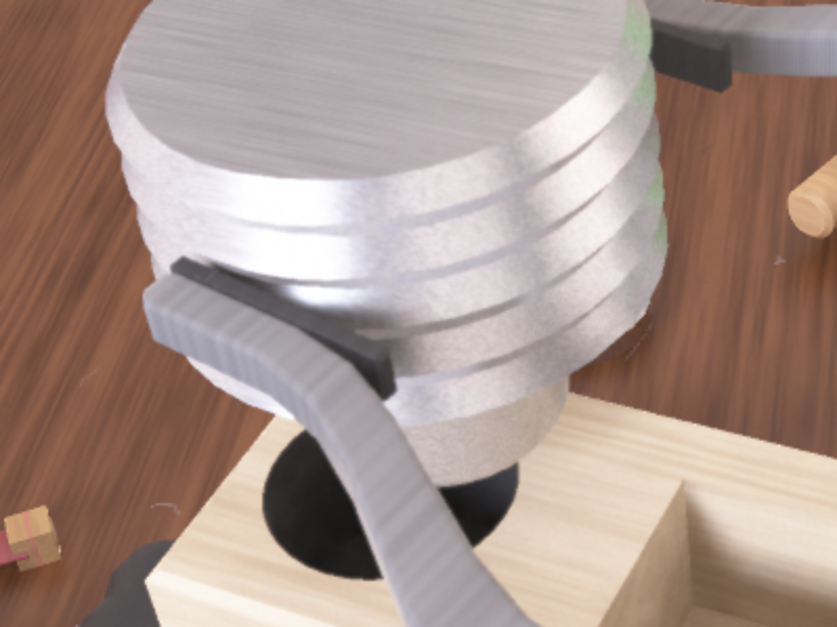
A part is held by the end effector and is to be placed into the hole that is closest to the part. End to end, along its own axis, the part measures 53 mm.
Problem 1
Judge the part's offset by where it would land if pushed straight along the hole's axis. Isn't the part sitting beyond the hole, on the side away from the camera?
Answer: Yes
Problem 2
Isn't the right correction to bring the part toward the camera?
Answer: Yes
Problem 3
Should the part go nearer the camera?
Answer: Yes
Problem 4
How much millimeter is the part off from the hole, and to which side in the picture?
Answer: 8.3 mm to the right
